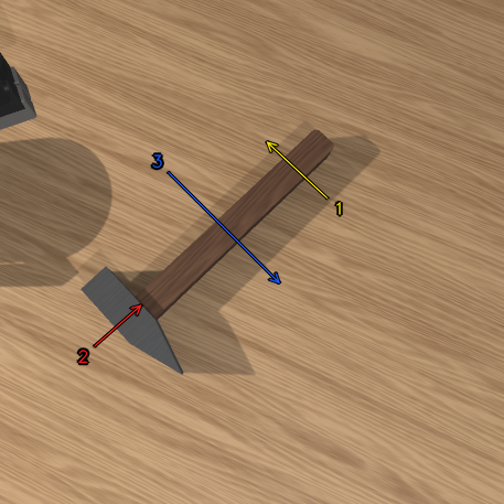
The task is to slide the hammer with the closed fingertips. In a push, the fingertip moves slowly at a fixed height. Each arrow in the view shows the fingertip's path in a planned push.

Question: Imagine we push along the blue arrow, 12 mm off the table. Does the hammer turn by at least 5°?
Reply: Yes
